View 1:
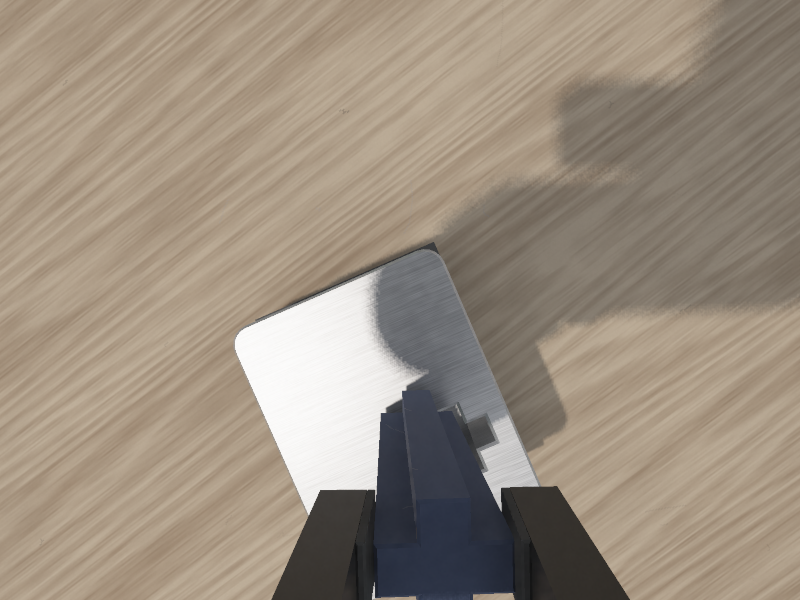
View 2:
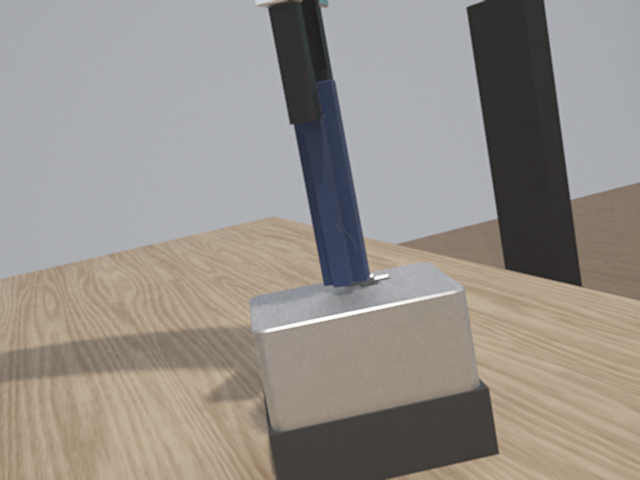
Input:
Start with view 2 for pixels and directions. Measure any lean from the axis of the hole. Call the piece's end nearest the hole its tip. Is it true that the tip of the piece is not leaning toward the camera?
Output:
No

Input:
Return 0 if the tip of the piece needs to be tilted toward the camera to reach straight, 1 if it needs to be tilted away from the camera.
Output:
1

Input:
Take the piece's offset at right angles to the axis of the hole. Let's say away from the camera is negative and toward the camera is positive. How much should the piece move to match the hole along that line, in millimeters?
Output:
-11.4 mm

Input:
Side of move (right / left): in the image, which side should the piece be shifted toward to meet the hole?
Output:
Right

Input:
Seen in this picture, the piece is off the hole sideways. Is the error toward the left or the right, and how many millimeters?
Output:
Toward the left, 10.5 mm
